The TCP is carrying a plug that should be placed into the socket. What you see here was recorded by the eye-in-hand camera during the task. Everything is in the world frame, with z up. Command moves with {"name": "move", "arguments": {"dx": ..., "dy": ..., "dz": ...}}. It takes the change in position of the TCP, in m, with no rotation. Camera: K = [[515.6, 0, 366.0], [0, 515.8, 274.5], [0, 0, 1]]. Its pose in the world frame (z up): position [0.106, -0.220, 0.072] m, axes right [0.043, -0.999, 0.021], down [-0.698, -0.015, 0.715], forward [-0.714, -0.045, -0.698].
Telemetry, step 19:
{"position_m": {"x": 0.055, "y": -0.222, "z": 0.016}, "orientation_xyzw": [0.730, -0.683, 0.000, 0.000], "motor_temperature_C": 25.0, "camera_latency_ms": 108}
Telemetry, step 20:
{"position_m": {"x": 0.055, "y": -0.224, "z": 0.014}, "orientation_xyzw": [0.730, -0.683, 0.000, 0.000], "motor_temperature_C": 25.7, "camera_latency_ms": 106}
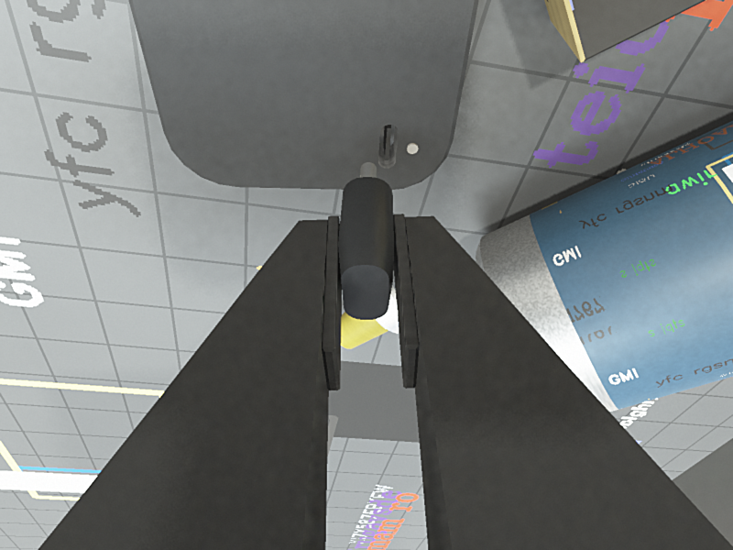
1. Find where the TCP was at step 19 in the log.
{"x": 0.055, "y": -0.222, "z": 0.016}
